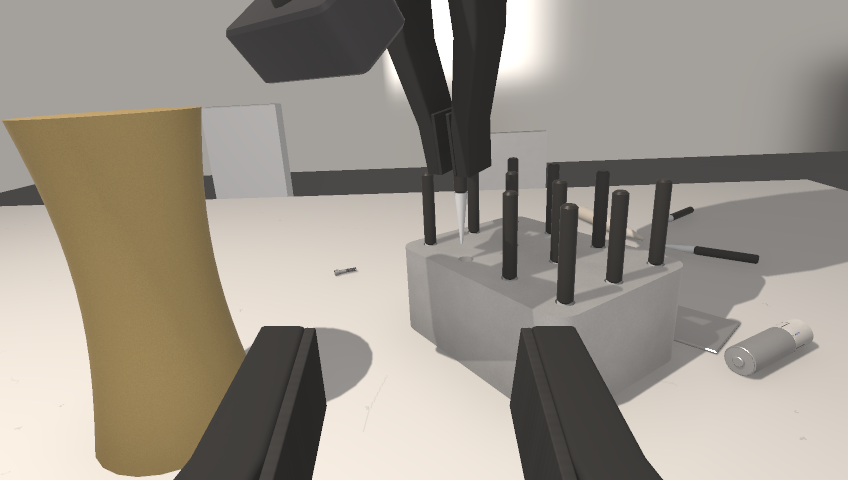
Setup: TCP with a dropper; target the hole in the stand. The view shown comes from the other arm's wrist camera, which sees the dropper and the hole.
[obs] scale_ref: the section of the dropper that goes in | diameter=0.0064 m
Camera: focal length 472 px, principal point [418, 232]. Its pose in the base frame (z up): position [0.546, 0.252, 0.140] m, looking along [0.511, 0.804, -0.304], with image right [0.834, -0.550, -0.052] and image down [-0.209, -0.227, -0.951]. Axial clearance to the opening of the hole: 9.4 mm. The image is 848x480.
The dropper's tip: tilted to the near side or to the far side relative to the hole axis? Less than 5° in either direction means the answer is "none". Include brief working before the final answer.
If it were straight, the dropper would be seen about 71° from end-on
It's seen about 73° from end-on
Its back end leans 73 - 71 = 2° to the far side, so its tip points to the near side
Answer: none
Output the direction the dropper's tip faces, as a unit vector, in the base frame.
[-0.02, -0.02, -1.00]
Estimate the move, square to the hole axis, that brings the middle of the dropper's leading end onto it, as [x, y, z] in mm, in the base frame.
[2.6, 0.2, 0.0]
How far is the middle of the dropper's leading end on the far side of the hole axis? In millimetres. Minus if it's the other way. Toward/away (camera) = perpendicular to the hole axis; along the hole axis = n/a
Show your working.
Tip at [461, 243], hole at [465, 259]
Gap along the axis ≈ 9.4 mm
Pushed straight in, it lands at [462, 260]
Its miss has a component of 1.2 px to the near side
Scale that way ≈ 0.7 px/mm
Offset = 1.2 / 0.7 = 1.7 mm
Answer: -1.7
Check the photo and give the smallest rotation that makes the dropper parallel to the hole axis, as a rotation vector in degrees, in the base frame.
[1, -1, 0]
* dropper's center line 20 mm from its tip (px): [461, 205]
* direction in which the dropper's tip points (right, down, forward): [0.04, 0.96, 0.27]
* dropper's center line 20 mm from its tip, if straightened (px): [460, 205]
